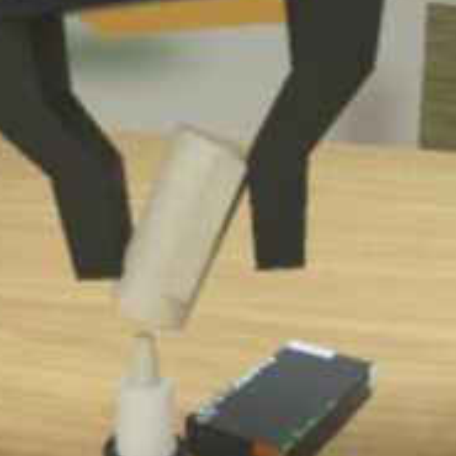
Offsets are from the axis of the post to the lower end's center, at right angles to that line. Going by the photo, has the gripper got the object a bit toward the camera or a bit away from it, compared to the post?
A bit away from the camera, 2.7 mm.
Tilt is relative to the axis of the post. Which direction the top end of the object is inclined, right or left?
It is inclined to the right.
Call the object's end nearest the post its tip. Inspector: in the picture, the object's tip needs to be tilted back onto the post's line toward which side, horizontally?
Right
